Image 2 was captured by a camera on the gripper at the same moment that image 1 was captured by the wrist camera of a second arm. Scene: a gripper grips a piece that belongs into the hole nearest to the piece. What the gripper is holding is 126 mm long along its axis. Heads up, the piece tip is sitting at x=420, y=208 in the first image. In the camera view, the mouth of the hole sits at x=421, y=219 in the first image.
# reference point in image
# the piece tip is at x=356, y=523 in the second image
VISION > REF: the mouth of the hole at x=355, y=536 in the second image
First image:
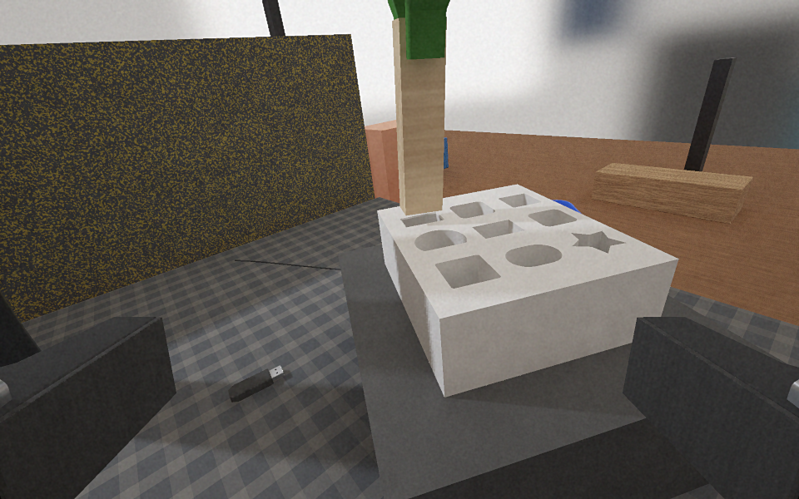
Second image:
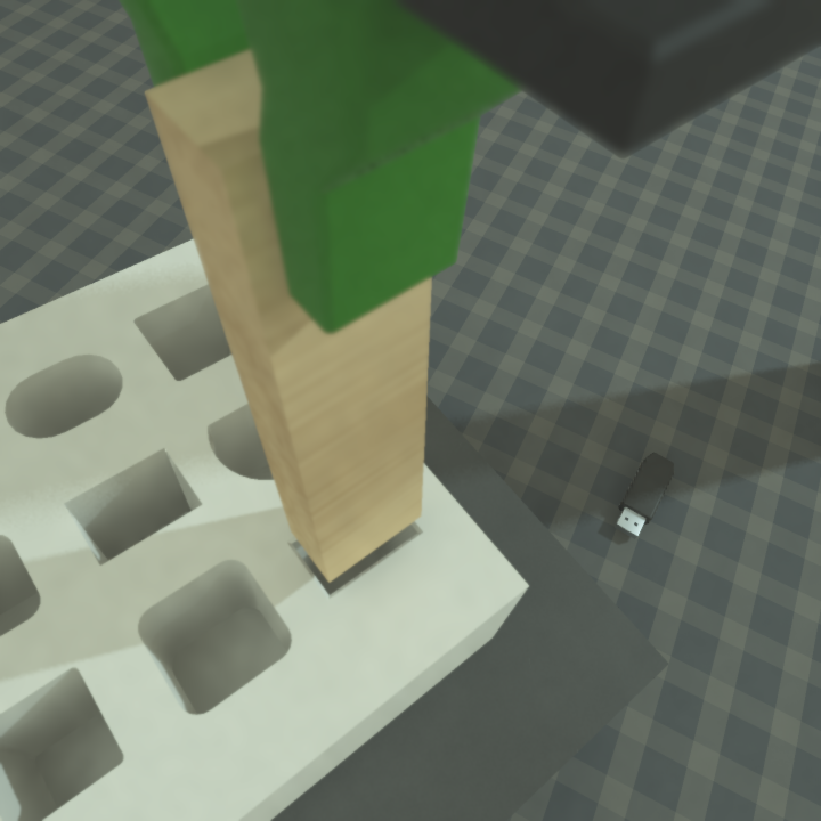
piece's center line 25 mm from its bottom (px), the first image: x=420, y=178
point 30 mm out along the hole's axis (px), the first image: x=418, y=183
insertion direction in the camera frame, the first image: [0.11, 0.88, 0.45]
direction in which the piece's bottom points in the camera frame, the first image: [0.04, 0.86, 0.50]
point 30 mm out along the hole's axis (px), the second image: x=358, y=489
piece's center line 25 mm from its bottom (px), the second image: x=350, y=480
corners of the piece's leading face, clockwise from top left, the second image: x=291, y=531, x=381, y=469, x=421, y=516, x=329, y=582
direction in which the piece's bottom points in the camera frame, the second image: [-0.01, 0.55, 0.84]
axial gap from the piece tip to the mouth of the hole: 9.1 mm
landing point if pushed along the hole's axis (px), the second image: x=355, y=536
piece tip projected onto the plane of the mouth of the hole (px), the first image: x=421, y=219
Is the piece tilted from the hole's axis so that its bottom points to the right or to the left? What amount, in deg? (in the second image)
5° right
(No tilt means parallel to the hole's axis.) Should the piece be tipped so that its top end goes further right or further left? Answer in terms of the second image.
right
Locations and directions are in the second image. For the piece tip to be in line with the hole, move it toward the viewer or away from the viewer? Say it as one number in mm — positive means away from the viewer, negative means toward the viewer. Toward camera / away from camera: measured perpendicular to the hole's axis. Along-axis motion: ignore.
0.0
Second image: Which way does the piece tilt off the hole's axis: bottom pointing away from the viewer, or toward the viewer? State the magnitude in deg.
1° toward
